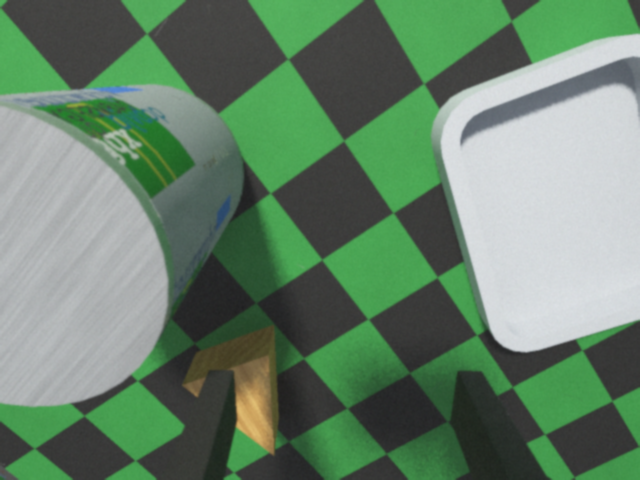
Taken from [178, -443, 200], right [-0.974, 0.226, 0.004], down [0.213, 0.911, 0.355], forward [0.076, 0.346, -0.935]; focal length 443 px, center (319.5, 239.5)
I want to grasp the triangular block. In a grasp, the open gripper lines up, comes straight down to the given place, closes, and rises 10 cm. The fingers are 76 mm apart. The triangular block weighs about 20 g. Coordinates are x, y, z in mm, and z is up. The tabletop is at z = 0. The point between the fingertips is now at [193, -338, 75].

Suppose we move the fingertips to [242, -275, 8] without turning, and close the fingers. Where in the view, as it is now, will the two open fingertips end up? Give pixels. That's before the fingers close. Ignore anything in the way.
[204, 419] and [343, 420]

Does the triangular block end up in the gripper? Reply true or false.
true
